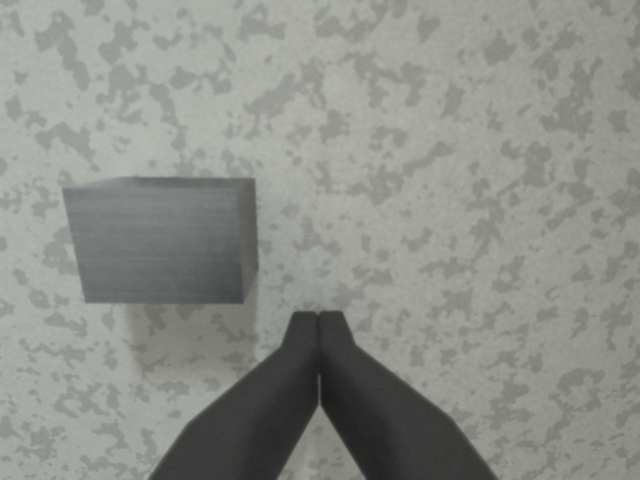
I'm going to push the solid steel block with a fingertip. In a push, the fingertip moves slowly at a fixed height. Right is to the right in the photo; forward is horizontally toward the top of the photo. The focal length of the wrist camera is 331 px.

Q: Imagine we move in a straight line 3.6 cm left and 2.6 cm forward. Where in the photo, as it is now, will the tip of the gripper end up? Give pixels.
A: [193, 262]

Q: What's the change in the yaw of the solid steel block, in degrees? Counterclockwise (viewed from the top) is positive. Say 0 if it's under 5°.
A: 0
